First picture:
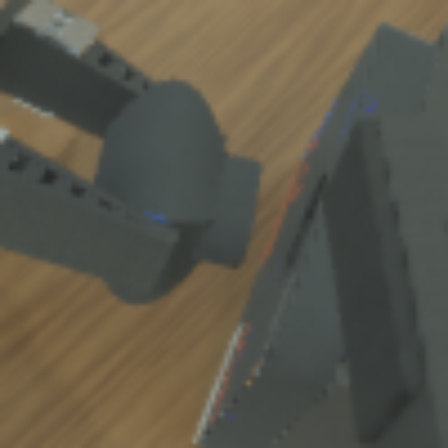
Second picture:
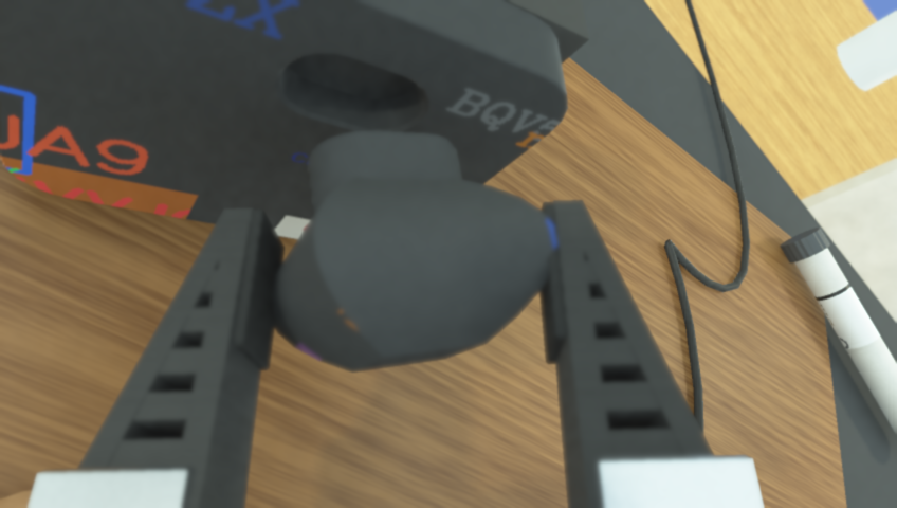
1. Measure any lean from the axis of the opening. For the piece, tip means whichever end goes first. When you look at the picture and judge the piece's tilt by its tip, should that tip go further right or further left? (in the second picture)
The tip should go further right.
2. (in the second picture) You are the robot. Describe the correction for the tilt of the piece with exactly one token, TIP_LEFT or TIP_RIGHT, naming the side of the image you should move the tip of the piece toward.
TIP_RIGHT
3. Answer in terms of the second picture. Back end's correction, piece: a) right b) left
b
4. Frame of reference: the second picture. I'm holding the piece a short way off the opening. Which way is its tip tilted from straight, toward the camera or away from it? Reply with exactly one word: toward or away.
toward
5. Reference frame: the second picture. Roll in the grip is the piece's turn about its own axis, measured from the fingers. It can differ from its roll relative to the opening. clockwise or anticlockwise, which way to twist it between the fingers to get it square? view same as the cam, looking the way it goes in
anticlockwise
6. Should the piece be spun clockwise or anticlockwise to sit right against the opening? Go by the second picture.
clockwise
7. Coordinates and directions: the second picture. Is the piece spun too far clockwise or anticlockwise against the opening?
anticlockwise
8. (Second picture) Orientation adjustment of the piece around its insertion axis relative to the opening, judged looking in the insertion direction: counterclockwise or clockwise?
clockwise
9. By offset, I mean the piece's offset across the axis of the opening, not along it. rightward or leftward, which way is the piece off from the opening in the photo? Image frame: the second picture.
rightward
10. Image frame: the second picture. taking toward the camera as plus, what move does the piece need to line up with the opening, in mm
-1 mm
